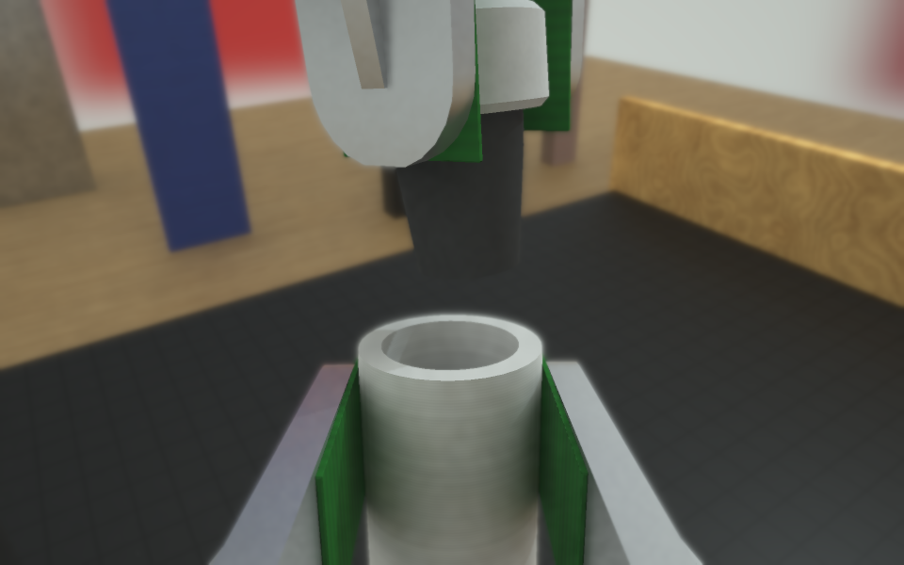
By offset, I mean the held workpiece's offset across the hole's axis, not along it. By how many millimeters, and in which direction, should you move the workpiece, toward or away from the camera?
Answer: 6 mm toward the camera

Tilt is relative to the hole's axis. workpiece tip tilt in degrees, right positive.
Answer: 5

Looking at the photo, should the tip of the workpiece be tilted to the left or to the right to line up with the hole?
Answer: To the left.

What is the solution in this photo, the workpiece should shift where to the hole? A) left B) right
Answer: A

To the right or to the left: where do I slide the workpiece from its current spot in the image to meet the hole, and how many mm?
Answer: To the left, 3 mm
